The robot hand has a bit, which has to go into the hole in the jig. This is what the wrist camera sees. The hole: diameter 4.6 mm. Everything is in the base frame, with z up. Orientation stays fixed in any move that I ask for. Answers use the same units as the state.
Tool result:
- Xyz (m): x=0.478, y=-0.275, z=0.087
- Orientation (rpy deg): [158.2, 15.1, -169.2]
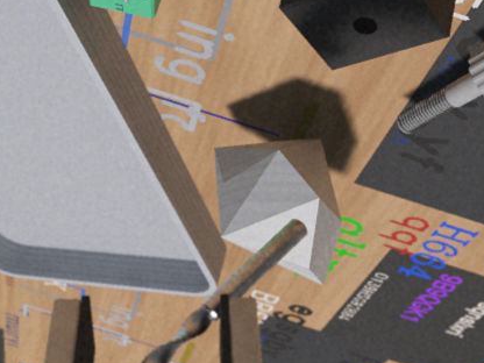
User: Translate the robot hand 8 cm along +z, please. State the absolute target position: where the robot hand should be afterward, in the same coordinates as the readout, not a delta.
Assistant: x=0.478, y=-0.275, z=0.167
